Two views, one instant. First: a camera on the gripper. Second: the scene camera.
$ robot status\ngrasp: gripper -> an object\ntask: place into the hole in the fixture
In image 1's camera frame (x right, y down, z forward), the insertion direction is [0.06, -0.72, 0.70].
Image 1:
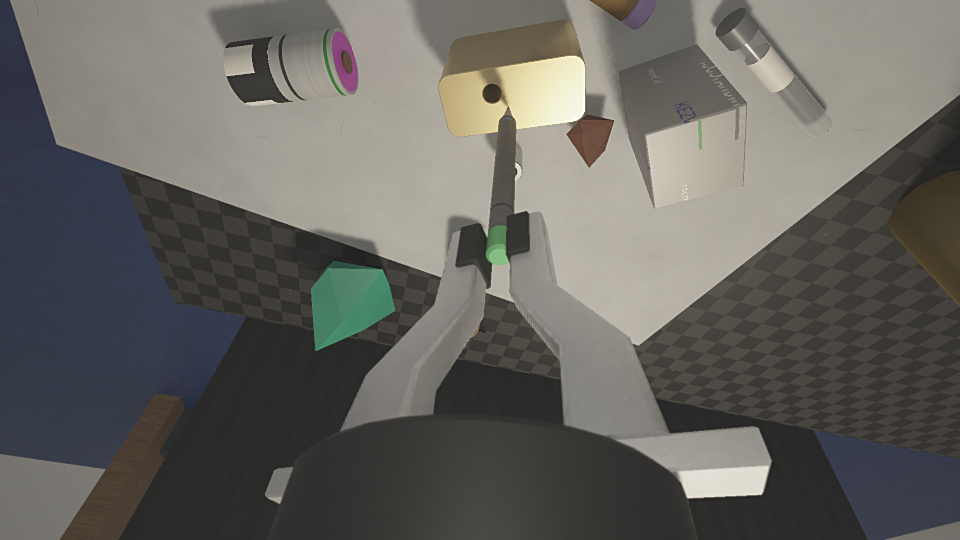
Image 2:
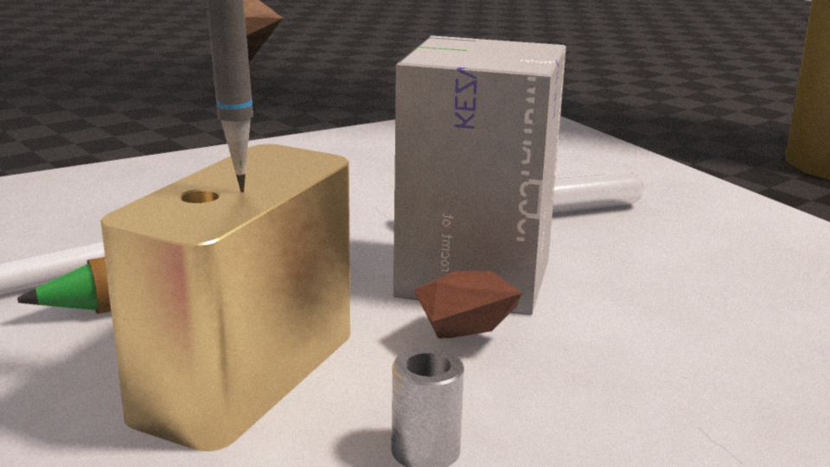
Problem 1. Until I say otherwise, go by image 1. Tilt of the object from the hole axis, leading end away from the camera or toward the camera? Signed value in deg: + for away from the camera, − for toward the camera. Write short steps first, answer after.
If it were straight, the object would be seen about 24° from end-on
It's seen about 22° from end-on
Its back end leans 24 - 22 = 2° toward the camera, so its leading end points away from the camera
Final answer: 2
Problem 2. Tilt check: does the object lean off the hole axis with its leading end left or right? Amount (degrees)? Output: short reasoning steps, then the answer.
Leading end at [508, 107]
50 mm back along its center line: [505, 156]
If it were straight, that would be at [505, 161]
The difference has a component of 0.9 px left
At about 2.48 px/mm, that's 0.9 / 2.48 = 0.4 mm
Its back end leans asin(0.4 / 50) = 0° that way
Final answer: 0°
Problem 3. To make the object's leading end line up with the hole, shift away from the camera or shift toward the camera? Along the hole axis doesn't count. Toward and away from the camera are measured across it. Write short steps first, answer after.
Image 1: leading end at [508, 107], hole at [492, 93]
Image 2: leading end at [242, 191], hole at [199, 195]
Let g be the gap along the axis, d the offset away from image 1's camera, and s the offset to the right in image 1
s ≈ 8.3 mm
In image 1 it looks 5.1 mm out along the axis: 0.39 g + 0.92 d - 0.04 s = 5.1
In image 2 it looks 0.4 mm out along the axis: 0.94 g - 0.27 d + 0.22 s = 0.4
Solving: g = 0.2 mm, d = 5.8 mm
Final answer: toward
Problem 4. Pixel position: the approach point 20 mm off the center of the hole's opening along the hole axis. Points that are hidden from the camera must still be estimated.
[490, 112]
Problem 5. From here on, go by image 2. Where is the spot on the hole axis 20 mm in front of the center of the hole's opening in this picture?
[194, 115]
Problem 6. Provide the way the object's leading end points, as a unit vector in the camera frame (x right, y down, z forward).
[0.02, 0.93, 0.37]
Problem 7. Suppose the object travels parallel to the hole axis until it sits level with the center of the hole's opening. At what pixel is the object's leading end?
[242, 192]
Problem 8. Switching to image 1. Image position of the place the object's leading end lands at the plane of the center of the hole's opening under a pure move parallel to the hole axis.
[508, 107]
